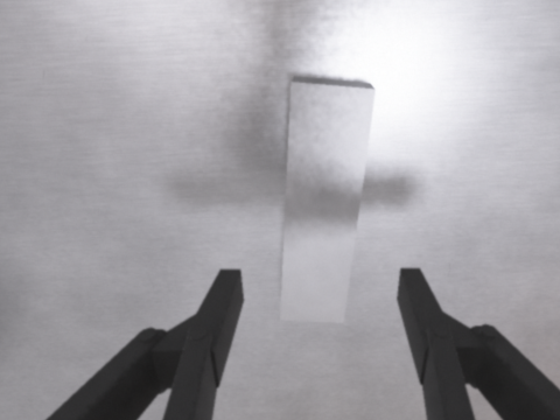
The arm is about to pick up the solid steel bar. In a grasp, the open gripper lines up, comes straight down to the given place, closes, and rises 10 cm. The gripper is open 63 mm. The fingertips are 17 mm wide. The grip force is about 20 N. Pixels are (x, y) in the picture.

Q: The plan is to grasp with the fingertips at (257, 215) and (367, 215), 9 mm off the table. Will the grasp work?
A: Yes
